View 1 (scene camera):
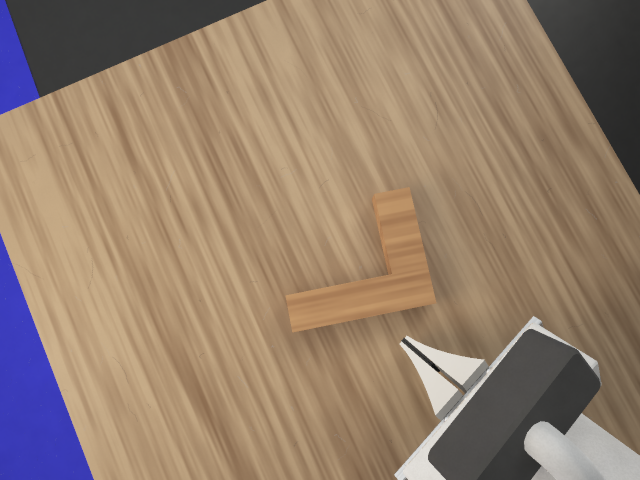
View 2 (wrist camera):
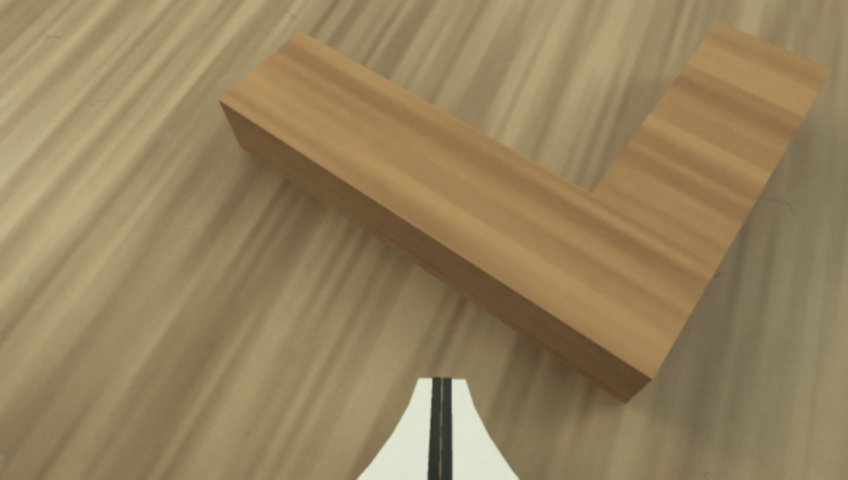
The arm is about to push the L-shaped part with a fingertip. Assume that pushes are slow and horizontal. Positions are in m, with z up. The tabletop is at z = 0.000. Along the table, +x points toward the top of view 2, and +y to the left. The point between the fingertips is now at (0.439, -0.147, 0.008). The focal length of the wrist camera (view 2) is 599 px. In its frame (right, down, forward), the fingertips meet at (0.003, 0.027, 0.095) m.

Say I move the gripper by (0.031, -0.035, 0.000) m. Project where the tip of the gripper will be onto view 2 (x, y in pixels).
(633, 240)

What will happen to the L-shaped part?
It slides, and turns counterclockwise by about 25° (seen from above).
